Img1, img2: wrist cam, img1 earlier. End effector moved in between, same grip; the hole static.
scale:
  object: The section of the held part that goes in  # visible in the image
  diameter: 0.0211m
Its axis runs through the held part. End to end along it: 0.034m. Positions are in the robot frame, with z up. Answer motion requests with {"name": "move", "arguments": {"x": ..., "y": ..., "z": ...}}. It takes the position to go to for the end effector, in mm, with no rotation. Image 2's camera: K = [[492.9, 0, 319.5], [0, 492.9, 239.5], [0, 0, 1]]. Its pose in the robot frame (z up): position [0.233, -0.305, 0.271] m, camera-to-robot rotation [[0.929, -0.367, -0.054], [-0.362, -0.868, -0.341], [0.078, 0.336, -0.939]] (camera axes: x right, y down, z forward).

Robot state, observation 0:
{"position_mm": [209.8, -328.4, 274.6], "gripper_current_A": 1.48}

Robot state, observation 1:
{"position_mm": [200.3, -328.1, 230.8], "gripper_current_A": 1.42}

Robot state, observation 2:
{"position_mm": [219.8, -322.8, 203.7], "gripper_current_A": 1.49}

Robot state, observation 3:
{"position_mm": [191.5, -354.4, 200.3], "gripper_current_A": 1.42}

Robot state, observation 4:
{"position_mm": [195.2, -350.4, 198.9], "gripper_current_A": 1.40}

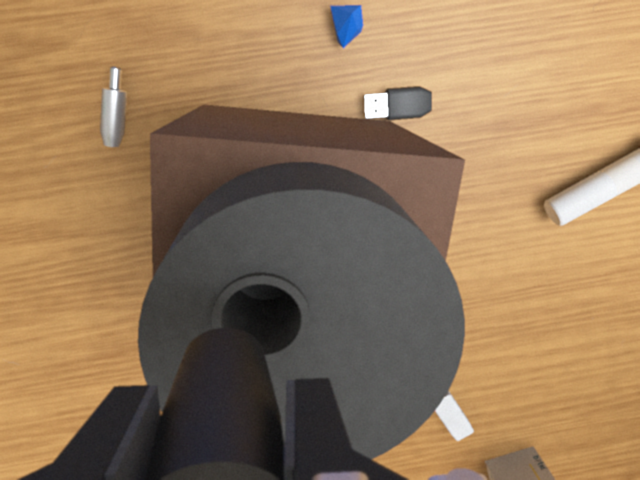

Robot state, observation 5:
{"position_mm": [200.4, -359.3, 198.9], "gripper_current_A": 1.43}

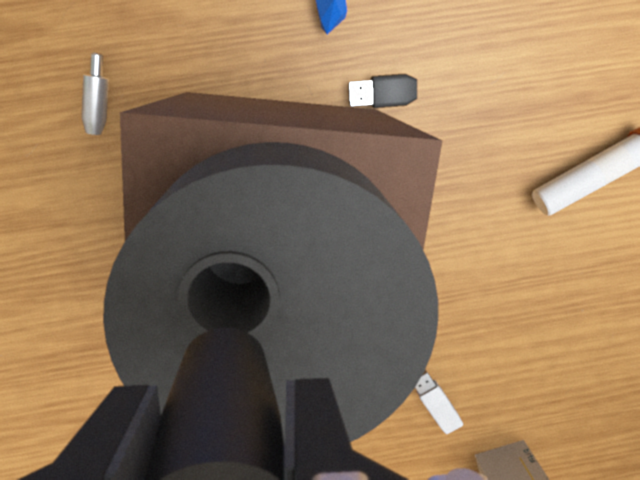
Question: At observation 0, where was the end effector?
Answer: [209.8, -328.4, 274.6]
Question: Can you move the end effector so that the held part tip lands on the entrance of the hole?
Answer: {"name": "move", "arguments": {"x": 198.8, "y": -358.7, "z": 171.1}}
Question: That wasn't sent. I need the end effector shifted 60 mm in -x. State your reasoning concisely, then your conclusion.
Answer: Now at [200.4, -359.3, 198.9]
Move by [-60.0, 0.0, 0.0]
x: 200.4 - 60.0 = 140.4
y: -359.3 + 0.0 = -359.3
z: 198.9 + 0.0 = 198.9
Answer: {"name": "move", "arguments": {"x": 140.4, "y": -359.3, "z": 198.9}}
